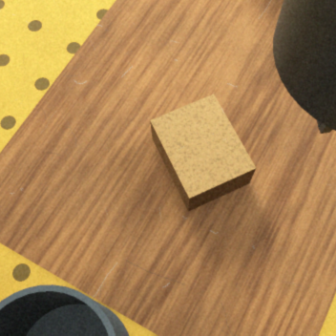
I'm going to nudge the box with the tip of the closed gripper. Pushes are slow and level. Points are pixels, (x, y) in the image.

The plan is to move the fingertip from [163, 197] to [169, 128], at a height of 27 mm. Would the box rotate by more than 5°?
Yes.
